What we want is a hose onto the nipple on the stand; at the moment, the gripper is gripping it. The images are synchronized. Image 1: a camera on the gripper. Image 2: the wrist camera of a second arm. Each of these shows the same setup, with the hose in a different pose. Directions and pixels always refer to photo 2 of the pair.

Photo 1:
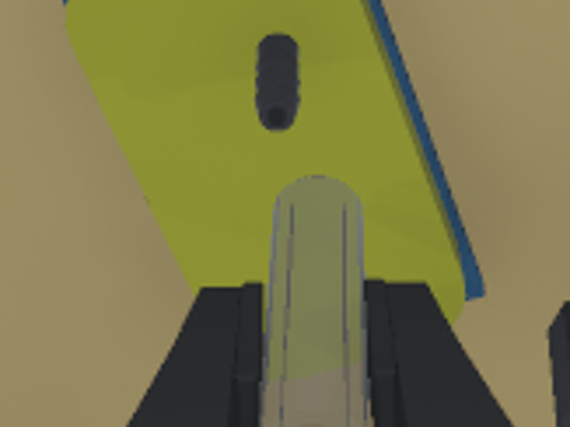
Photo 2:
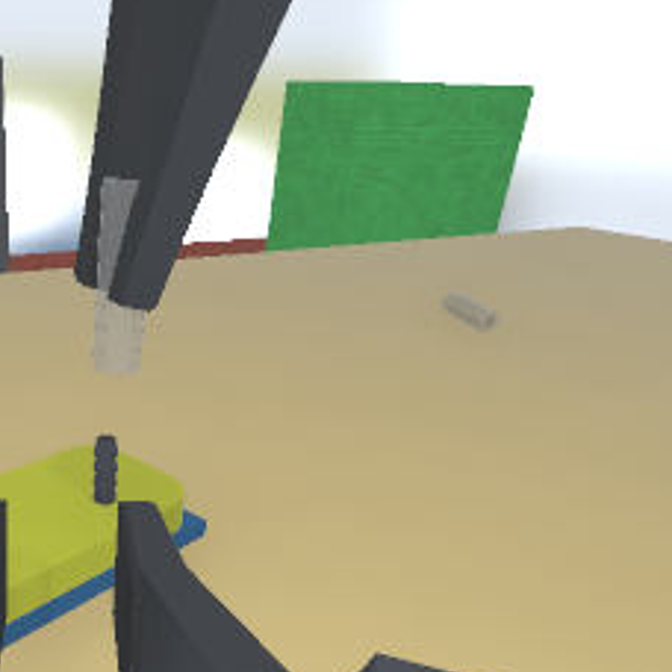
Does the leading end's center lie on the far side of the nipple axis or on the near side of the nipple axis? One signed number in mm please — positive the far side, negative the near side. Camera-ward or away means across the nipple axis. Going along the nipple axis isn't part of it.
-5.0
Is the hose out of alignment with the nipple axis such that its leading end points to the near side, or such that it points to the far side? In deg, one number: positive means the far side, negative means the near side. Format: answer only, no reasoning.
-3
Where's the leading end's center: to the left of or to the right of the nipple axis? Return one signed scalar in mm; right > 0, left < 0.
1.8
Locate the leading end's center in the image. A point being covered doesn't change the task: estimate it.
[115, 368]

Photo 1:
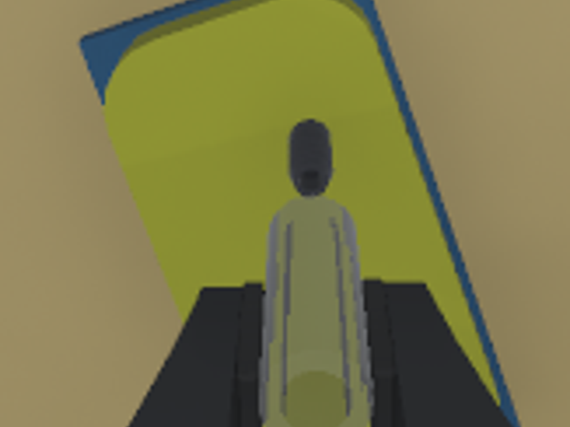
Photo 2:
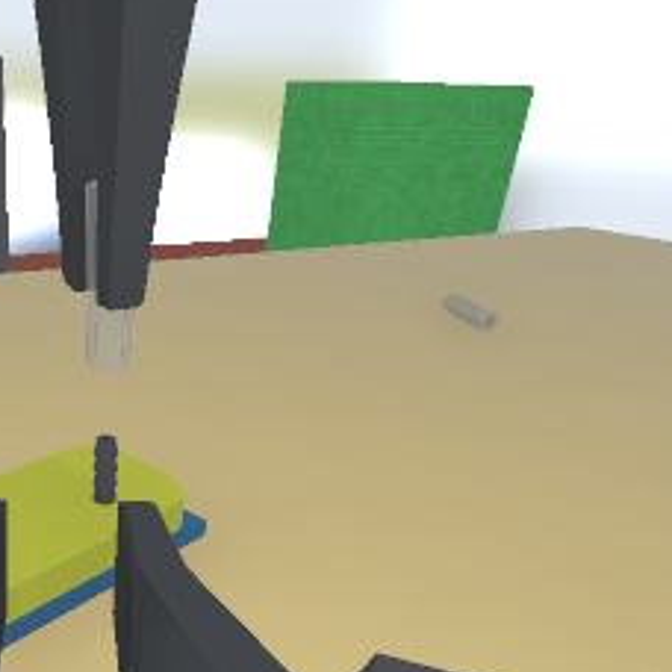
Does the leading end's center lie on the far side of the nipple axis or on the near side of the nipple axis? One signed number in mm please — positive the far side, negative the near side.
0.0
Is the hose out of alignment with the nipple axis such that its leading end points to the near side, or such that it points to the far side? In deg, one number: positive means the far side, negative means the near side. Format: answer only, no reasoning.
0
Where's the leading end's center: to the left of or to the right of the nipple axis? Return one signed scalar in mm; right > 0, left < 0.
0.0
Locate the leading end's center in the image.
[108, 365]

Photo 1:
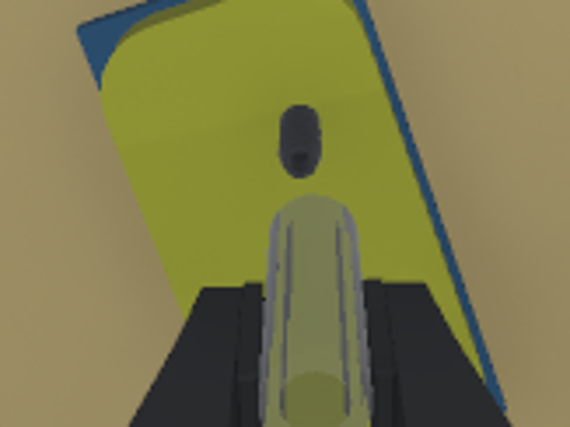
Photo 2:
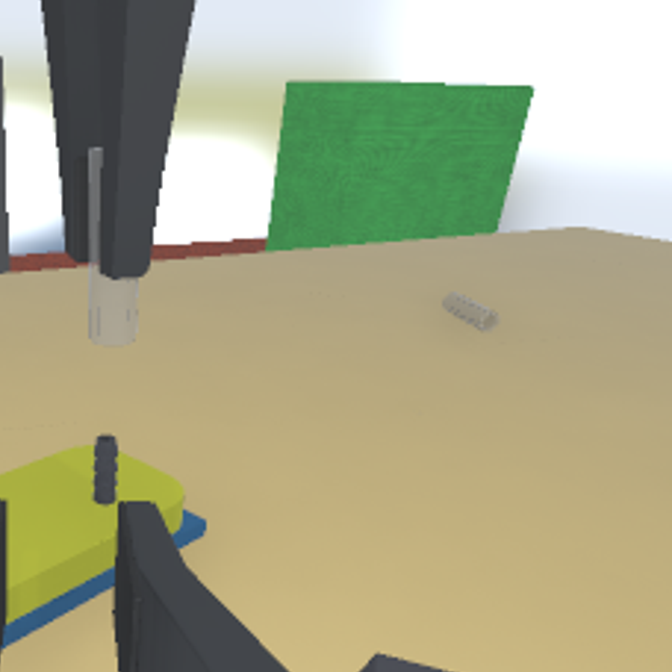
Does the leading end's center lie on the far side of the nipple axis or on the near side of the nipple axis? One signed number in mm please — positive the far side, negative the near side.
-1.5
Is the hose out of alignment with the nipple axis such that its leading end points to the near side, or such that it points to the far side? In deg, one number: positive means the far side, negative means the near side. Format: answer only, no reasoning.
0
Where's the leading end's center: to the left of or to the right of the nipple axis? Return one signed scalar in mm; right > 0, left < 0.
0.7
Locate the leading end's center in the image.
[112, 339]

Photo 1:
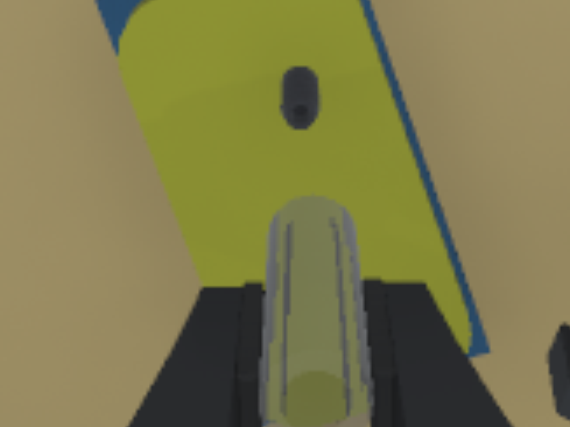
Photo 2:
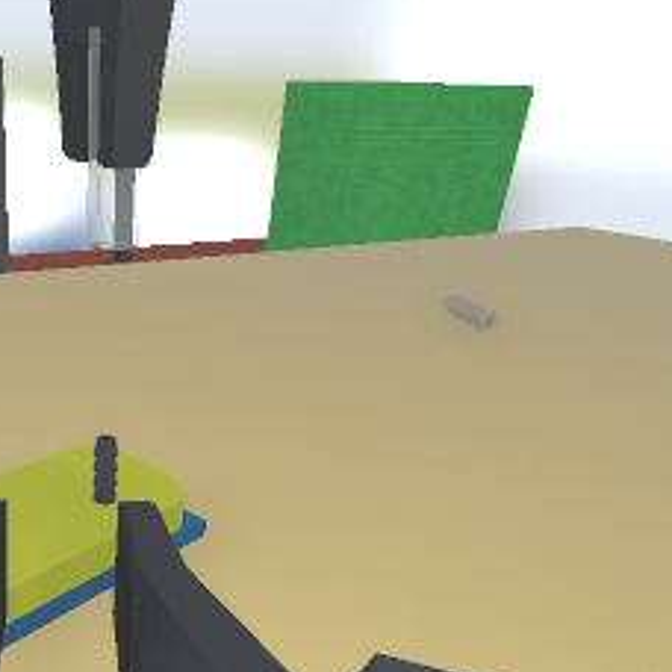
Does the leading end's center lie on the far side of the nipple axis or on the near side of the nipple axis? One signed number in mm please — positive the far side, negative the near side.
-1.5
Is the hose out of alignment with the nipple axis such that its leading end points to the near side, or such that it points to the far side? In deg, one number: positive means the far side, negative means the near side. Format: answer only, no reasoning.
0
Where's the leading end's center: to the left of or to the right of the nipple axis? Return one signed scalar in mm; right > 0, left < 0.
0.1
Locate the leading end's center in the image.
[112, 245]

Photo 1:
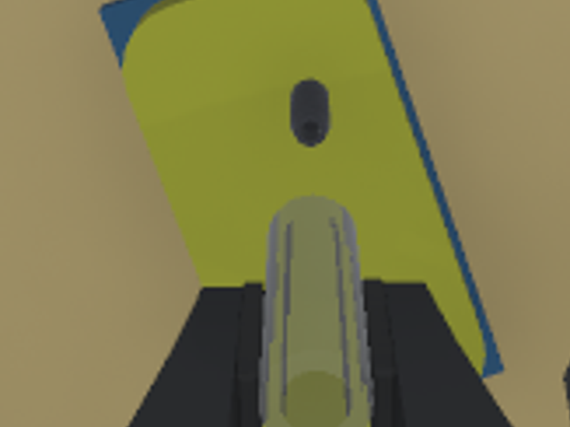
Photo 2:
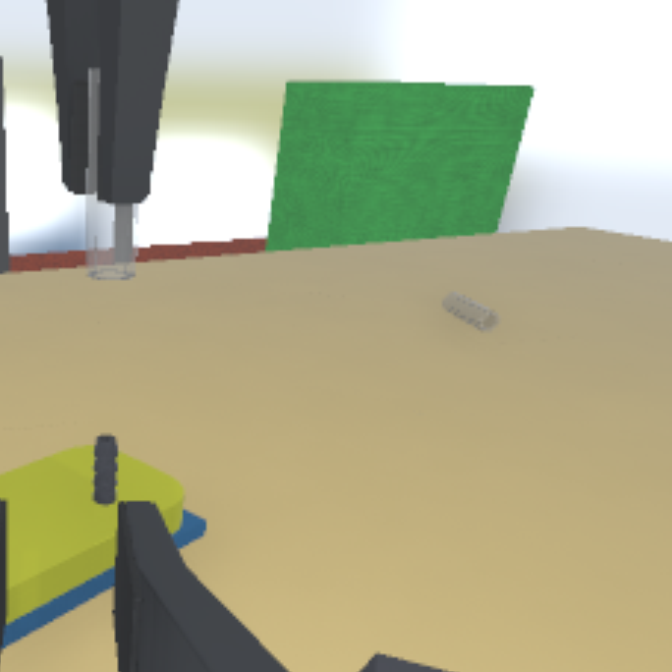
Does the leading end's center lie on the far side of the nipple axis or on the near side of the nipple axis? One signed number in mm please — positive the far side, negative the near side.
0.1
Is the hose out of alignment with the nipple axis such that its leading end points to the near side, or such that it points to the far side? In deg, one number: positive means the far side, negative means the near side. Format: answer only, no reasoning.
0
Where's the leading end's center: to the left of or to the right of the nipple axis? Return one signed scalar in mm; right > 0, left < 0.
0.0
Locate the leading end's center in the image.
[110, 275]
